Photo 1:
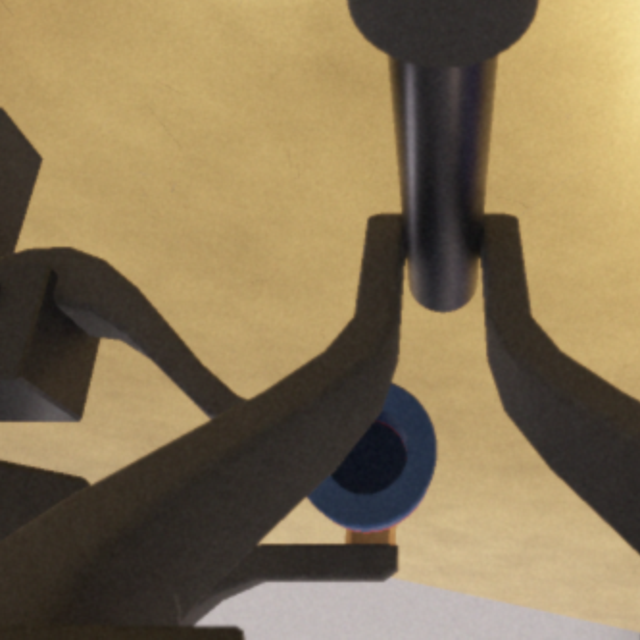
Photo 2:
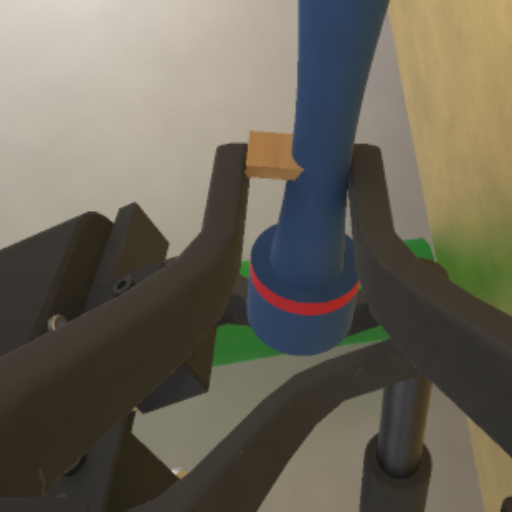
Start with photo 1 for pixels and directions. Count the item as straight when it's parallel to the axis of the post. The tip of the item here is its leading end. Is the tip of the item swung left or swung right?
It's swung right.
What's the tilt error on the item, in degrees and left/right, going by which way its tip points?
2° right
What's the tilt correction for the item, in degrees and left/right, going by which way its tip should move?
2° left
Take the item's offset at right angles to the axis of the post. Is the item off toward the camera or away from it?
toward
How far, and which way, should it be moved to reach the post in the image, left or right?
11.3 mm right
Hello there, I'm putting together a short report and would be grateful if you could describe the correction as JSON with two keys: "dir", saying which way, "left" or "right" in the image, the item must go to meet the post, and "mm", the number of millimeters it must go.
{"dir": "right", "mm": 11.3}
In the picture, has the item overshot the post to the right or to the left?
It has overshot to the left.
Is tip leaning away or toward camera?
toward
